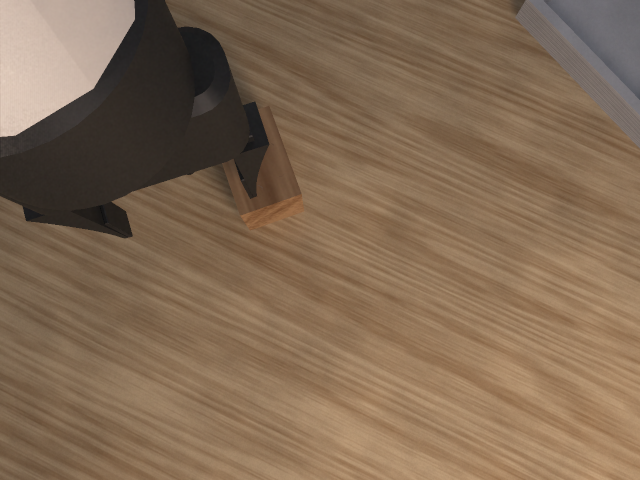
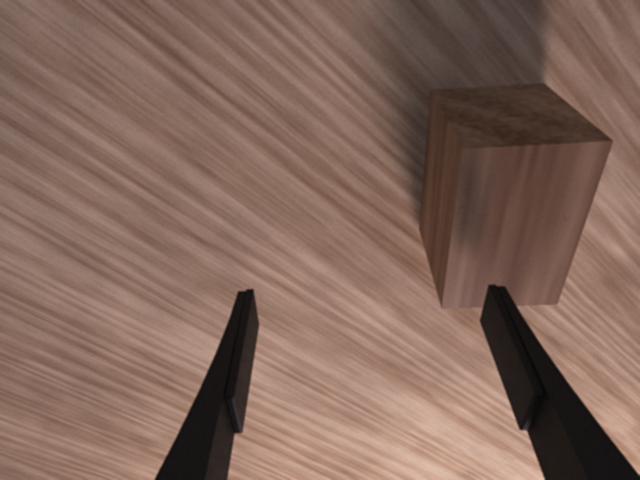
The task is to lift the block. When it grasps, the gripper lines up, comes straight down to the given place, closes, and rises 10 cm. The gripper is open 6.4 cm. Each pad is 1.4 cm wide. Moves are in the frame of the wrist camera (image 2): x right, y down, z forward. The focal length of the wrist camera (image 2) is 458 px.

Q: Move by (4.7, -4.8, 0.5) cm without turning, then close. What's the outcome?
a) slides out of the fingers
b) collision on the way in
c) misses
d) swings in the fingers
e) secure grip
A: e

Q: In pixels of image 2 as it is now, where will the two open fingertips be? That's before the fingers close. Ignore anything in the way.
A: (416, 142) and (636, 136)

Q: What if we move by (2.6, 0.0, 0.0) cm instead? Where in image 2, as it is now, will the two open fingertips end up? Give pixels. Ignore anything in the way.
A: (347, 306) and (575, 302)

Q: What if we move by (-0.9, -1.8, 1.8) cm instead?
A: (236, 243) and (435, 239)
